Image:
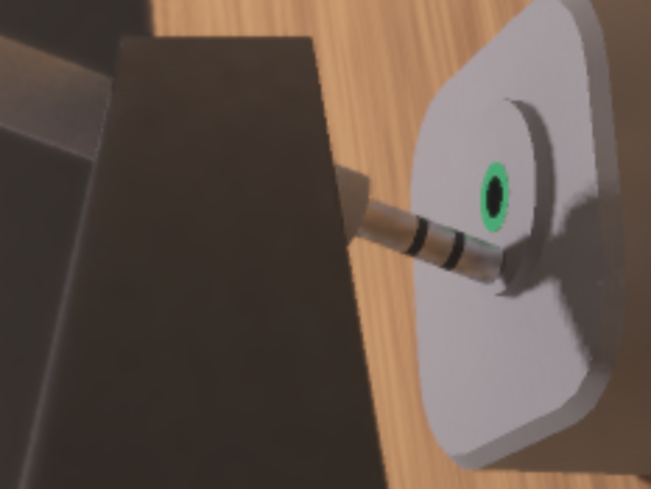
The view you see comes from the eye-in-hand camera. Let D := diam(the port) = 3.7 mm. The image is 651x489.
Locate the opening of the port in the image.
(494, 196)
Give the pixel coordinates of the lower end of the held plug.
(498, 267)
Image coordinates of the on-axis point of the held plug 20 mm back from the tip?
(288, 188)
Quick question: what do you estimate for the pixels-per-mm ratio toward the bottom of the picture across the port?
11.4
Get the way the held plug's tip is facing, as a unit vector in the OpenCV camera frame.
[0.91, 0.35, 0.22]
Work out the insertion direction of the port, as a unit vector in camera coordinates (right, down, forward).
[0.96, 0.08, 0.26]
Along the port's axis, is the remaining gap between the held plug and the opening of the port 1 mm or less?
Yes
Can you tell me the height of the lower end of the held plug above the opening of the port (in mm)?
0.5
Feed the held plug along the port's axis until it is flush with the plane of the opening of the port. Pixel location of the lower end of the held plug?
(503, 268)
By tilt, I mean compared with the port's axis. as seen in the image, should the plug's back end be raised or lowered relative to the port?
it should be lowered.
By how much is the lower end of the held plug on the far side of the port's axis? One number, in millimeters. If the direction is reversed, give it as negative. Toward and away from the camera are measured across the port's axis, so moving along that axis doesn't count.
-2.9
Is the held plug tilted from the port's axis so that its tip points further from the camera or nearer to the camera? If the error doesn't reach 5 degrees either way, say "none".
none
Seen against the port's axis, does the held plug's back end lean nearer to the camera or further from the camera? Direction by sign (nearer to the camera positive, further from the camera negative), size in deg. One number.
-1
